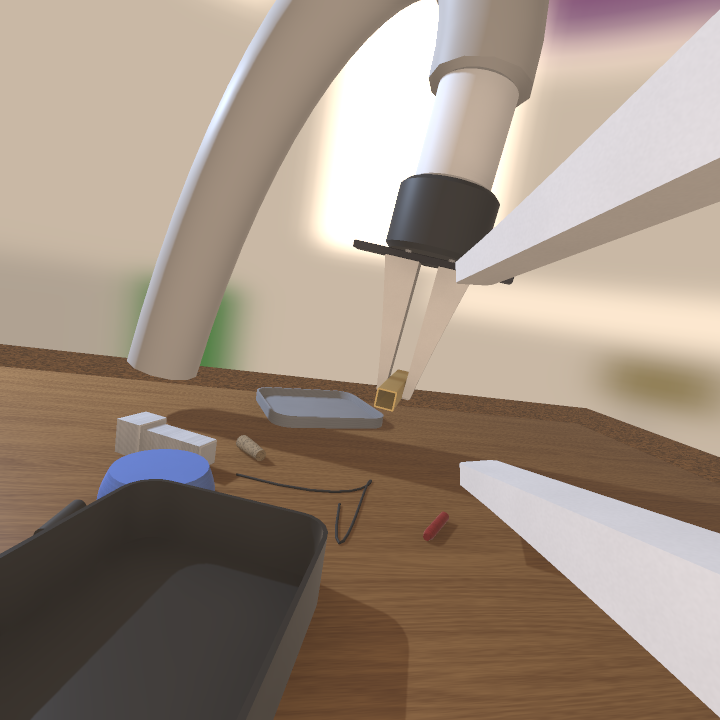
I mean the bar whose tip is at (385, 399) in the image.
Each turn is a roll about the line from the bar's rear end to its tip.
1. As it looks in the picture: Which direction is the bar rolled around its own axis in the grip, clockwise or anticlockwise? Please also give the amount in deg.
Anticlockwise, 3°
